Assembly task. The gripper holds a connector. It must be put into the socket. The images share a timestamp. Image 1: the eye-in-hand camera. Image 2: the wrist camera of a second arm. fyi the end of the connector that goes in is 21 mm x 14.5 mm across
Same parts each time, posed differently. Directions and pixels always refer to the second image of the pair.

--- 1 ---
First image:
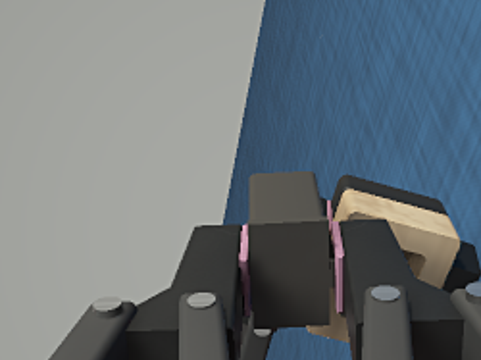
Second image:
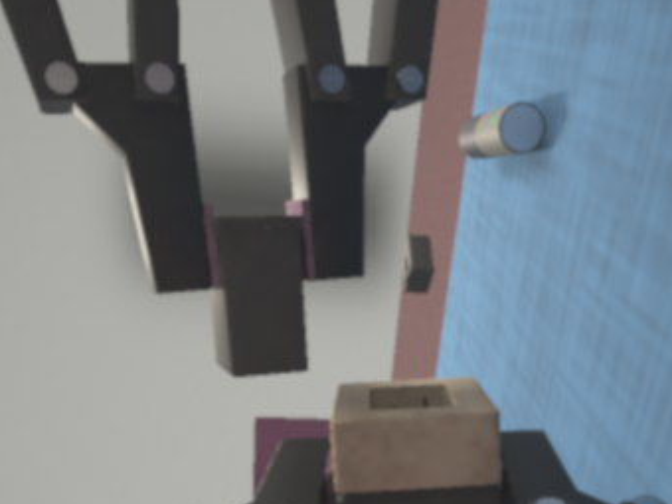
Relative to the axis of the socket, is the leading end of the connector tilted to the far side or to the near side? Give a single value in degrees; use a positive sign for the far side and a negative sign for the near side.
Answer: -0.8
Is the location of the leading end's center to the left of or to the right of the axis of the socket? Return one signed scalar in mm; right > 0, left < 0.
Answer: -28
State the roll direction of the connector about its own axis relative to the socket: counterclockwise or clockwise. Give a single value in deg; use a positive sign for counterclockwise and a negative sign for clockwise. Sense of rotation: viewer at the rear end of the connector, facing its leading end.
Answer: 19.0
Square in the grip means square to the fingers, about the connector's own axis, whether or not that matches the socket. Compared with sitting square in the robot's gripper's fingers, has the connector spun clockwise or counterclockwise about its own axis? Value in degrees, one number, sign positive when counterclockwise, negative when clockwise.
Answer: 0.0
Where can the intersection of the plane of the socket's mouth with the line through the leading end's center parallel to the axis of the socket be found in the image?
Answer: (262, 391)
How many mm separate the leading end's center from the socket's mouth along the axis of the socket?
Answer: 5 mm

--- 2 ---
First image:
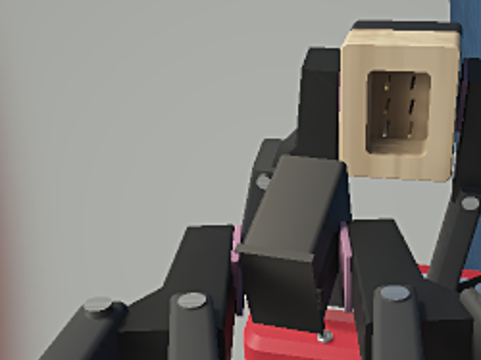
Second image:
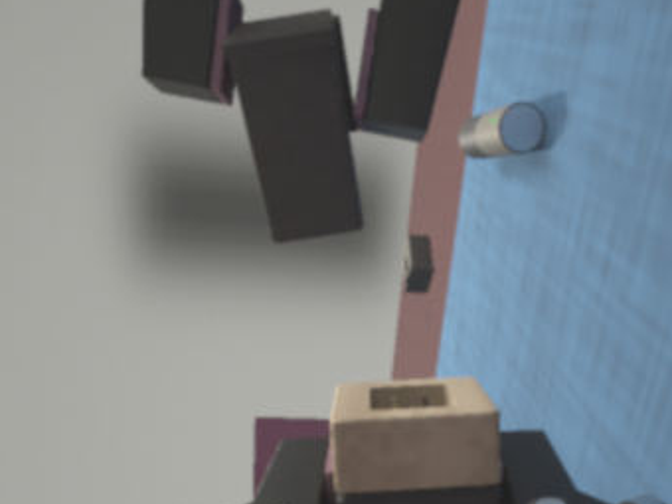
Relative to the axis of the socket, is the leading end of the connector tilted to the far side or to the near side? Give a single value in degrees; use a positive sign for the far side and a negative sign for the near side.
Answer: 19.7
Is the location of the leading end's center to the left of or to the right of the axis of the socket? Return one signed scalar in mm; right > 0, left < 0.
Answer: -14
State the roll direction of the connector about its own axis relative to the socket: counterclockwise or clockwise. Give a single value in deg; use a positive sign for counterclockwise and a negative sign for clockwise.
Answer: 0.8
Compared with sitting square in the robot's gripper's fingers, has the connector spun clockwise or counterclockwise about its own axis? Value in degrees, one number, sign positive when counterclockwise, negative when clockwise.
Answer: 5.7
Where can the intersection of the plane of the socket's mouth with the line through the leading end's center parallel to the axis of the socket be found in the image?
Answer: (331, 408)
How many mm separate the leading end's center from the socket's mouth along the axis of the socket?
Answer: 32 mm

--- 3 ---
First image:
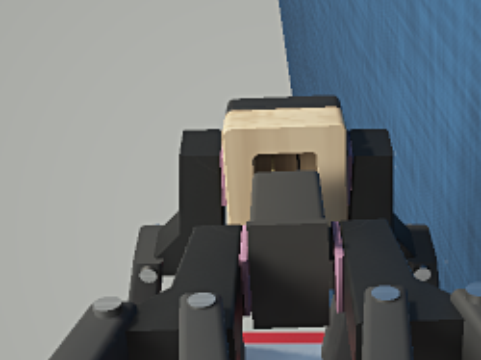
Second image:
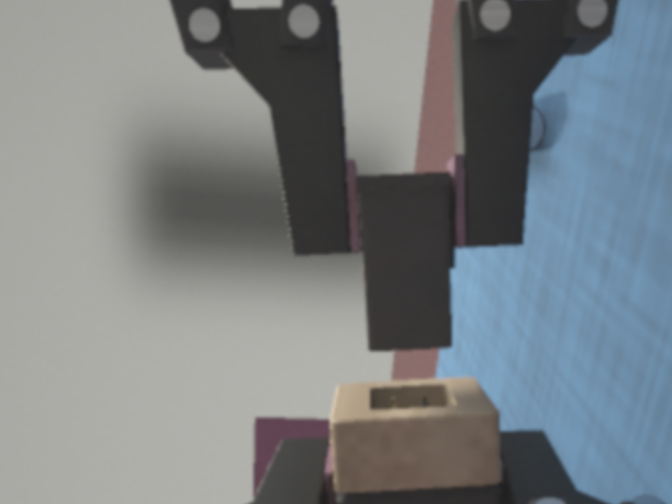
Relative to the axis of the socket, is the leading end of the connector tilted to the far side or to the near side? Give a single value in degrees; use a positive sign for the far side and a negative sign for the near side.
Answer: 0.0
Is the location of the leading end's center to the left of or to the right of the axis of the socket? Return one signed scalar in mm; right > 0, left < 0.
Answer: 0
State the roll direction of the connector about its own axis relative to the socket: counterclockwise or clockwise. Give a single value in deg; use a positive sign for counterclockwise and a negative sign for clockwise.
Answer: 0.0
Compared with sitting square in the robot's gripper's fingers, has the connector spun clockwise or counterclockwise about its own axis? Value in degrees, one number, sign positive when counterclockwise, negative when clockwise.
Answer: 0.0
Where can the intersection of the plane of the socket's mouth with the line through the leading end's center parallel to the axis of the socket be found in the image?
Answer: (410, 396)
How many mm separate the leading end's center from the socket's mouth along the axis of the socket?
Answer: 10 mm

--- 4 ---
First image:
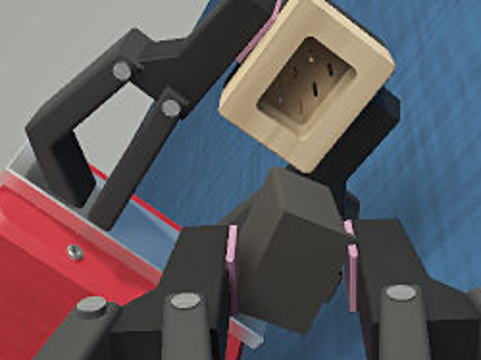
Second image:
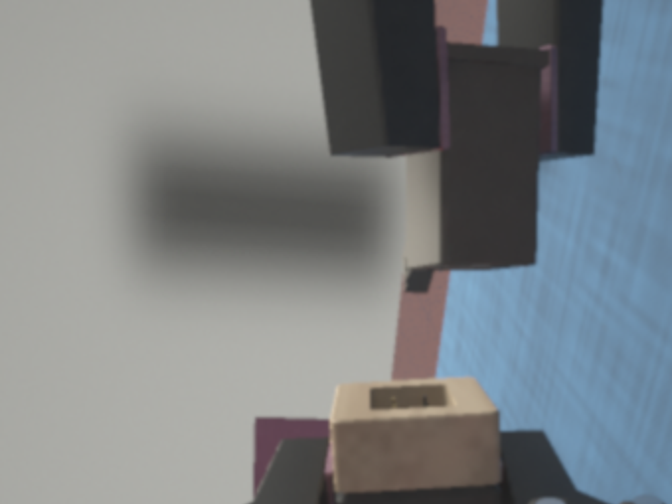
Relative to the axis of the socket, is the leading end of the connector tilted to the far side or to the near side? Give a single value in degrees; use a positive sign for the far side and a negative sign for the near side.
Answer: -4.7
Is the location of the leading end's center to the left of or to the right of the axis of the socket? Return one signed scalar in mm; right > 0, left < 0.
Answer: 10
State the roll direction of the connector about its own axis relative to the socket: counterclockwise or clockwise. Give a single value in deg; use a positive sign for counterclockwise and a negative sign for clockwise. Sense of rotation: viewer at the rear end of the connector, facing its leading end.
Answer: 11.9
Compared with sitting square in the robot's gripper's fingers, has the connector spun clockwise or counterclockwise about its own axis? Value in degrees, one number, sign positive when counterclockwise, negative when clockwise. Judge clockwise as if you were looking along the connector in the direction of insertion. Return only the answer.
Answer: -27.1
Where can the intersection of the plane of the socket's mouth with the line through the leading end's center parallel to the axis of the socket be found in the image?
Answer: (471, 418)
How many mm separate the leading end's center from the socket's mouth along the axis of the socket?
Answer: 23 mm

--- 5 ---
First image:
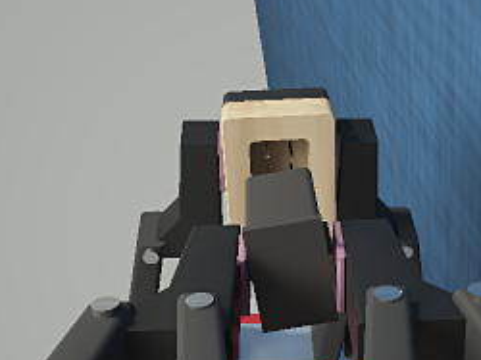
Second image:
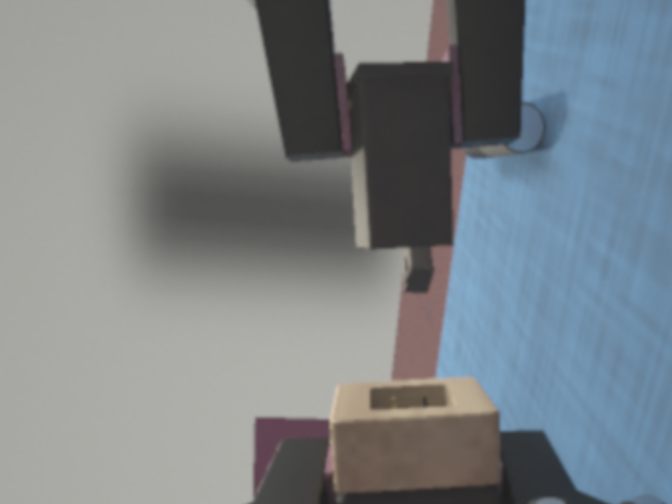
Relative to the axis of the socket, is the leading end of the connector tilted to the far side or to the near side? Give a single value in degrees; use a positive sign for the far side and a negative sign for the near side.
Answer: 0.0
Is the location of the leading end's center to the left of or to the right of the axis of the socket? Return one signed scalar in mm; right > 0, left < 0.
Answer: 0
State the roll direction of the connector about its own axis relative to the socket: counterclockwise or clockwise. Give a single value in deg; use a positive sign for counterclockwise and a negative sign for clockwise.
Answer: 7.3
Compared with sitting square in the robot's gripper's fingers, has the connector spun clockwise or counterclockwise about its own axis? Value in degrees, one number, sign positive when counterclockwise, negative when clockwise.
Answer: 7.3
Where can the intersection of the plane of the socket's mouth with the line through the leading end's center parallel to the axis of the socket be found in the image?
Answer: (409, 393)
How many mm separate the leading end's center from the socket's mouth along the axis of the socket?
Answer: 27 mm
